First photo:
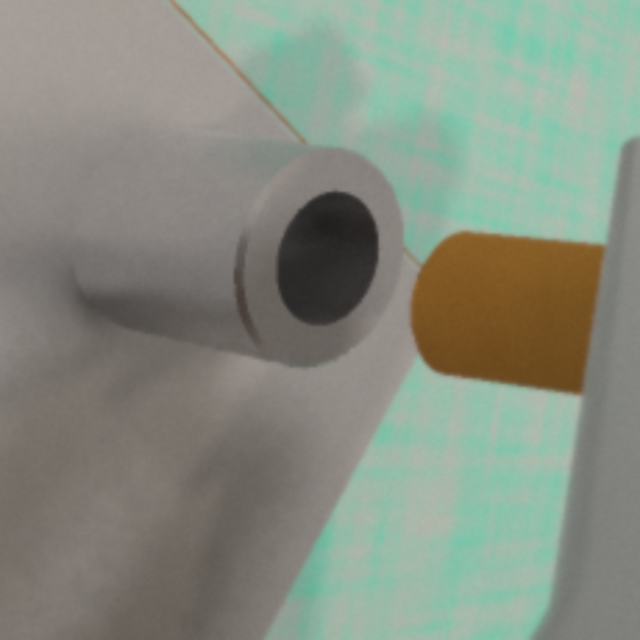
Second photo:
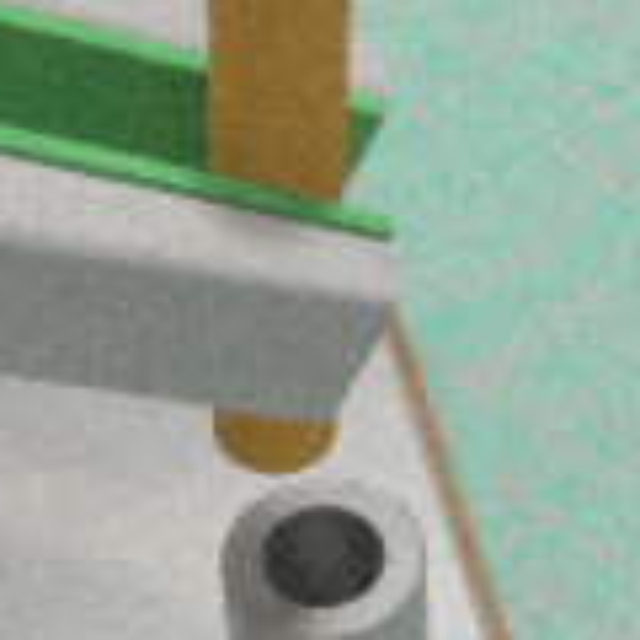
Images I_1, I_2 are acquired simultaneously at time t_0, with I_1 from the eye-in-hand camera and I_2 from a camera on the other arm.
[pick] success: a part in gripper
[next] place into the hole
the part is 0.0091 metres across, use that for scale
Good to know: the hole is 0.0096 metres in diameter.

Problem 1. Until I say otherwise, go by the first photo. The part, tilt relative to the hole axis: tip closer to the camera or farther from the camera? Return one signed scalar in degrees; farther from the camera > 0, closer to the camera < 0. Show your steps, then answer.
If it were straight, the part would be seen about 52° from end-on
It's seen about 54° from end-on
Its rear end leans 54 - 52 = 2° farther from the camera, so its tip points closer to the camera
Answer: -2

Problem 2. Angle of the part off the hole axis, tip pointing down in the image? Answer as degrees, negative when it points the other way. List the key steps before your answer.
Tip at (449, 301)
10 mm back along its center line: (586, 318)
If it were straight, that would be at (582, 326)
The difference has a component of 8.7 px up in the image
At about 16.73 px/mm, that's 8.7 / 16.73 = 0.5 mm
Its rear end leans asin(0.5 / 10) = 3° that way, so its tip points down in the image
Answer: 3

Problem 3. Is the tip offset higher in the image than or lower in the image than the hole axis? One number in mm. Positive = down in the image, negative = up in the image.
1.4

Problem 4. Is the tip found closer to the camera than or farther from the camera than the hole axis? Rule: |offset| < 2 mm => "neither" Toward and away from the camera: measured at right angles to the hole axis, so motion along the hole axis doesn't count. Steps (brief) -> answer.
The first photo: tip at (449, 301), hole at (330, 258)
The second photo: tip at (275, 432), hole at (323, 556)
Let g be the gap along the axis, d the offset away from the first photo's camera, and s the offset downward in the first photo
s ≈ 1.4 mm
In the first photo it looks 7.6 mm out along the axis: 0.72 g + 0.69 d - 0.01 s = 7.6
In the second photo it looks 9.3 mm out along the axis: 0.59 g - 0.66 d - 0.46 s = 9.3
Solving: g = 13.5 mm, d = -3.0 mm
Answer: Closer
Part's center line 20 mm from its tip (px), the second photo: (276, 247)
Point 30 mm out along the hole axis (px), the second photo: (305, 297)
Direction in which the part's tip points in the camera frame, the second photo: [-0.10, 0.64, 0.76]
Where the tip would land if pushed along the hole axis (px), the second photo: (284, 541)
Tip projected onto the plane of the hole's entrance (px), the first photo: (294, 272)

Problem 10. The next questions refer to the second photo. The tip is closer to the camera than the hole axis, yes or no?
No
